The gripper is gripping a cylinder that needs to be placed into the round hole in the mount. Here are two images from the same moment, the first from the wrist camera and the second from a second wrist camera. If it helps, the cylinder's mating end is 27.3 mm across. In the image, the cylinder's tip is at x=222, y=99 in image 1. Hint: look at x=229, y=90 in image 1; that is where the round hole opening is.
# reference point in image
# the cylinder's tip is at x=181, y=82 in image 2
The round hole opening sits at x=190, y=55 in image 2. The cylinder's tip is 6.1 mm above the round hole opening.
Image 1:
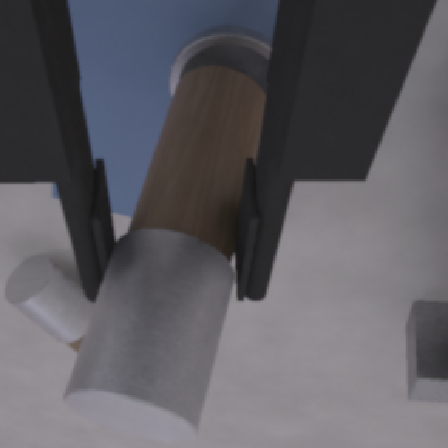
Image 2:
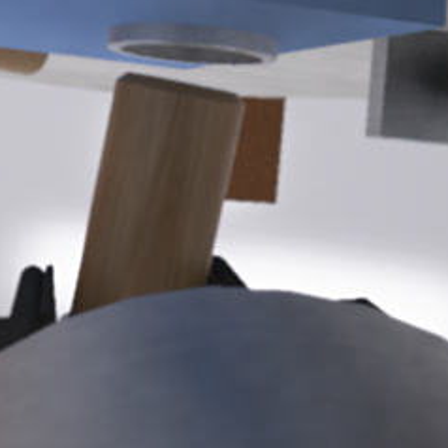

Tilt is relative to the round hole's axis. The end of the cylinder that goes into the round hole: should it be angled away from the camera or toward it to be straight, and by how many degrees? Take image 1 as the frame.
Away from the camera, 7°

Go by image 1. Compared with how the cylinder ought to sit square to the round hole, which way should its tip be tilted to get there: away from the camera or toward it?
Away from the camera

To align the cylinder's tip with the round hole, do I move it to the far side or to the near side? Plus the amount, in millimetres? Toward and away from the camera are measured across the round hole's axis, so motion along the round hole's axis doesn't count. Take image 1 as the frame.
1.6 mm to the far side

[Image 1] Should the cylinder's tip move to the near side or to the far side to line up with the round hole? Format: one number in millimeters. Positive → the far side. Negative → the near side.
+1.6

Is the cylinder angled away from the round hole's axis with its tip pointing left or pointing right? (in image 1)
right

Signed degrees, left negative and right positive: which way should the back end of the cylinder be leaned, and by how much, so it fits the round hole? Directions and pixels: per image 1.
+5°

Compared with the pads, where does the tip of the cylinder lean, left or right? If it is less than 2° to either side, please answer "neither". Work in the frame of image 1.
right
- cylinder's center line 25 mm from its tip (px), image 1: x=202, y=168
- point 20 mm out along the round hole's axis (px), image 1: x=221, y=138
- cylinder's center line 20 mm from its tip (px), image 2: x=162, y=174
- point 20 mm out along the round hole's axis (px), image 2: x=181, y=149
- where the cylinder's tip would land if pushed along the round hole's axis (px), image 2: x=184, y=53
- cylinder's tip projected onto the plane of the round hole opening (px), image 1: x=225, y=85

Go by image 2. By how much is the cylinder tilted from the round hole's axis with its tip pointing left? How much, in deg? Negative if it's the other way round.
-6

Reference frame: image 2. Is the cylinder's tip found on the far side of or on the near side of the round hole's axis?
near side

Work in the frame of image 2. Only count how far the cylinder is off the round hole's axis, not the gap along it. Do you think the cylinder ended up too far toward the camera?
Yes
